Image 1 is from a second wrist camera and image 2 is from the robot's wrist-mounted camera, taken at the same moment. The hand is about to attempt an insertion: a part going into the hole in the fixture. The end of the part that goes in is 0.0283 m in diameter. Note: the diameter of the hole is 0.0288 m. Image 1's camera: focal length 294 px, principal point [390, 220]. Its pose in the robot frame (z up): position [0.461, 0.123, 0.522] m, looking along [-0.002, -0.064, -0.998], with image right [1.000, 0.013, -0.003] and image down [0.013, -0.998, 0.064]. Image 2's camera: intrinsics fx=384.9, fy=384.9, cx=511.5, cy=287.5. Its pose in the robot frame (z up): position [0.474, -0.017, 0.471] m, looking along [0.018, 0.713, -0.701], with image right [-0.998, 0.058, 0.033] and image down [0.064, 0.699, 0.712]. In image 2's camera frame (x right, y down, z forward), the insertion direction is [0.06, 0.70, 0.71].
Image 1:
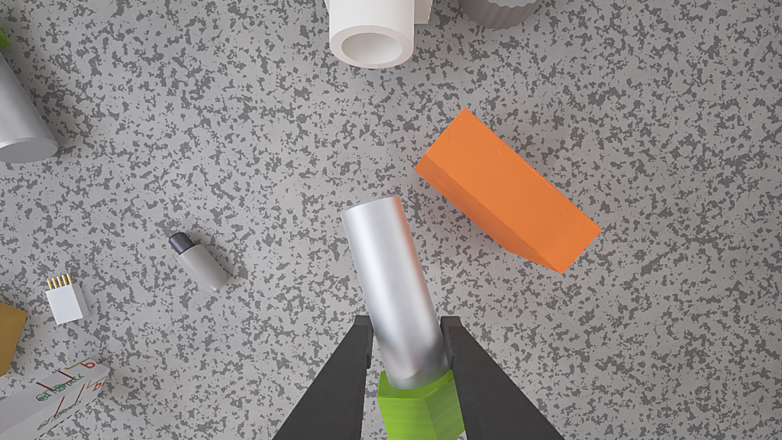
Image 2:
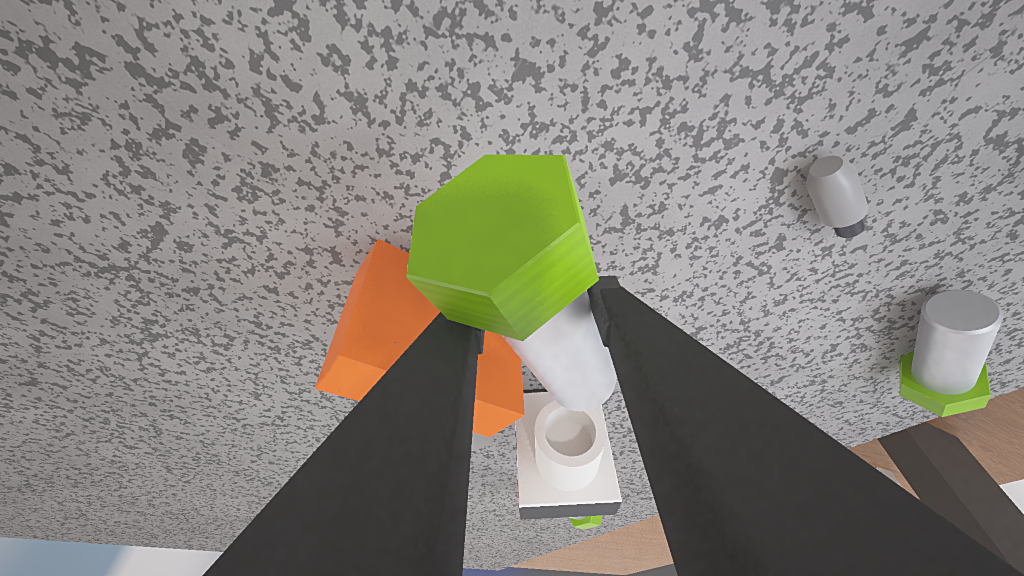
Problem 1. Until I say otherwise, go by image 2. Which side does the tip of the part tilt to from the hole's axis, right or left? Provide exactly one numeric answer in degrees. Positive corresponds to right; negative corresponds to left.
15

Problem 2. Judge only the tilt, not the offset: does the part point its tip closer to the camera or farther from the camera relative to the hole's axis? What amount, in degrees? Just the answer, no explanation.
farther, 12 degrees

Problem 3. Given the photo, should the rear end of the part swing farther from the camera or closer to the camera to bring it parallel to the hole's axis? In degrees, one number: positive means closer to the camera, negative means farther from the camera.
-12

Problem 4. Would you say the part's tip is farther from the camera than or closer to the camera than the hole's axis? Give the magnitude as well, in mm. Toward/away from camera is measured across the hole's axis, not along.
closer, 10.4 mm

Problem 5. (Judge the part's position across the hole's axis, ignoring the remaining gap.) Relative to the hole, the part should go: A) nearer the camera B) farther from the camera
B
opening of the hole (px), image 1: [371, 49]
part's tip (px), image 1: [369, 203]
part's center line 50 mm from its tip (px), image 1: [401, 310]
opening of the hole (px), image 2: [569, 430]
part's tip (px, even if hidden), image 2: [581, 377]
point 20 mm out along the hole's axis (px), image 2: [571, 413]
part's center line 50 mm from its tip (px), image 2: [546, 317]
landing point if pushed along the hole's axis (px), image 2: [572, 449]
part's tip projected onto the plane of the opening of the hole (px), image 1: [371, 37]
